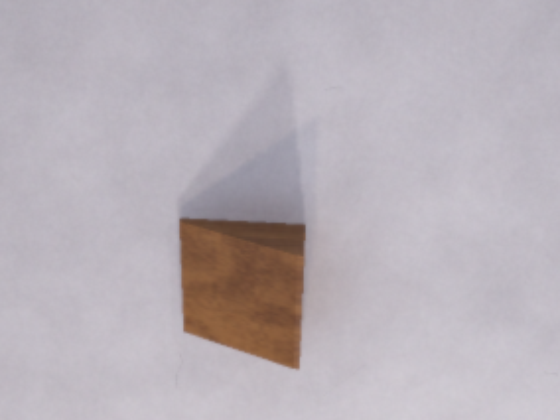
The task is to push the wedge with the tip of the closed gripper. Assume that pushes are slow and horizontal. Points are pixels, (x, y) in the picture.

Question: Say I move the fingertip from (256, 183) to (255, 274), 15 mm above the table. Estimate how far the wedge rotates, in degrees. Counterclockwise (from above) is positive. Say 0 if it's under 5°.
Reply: 0
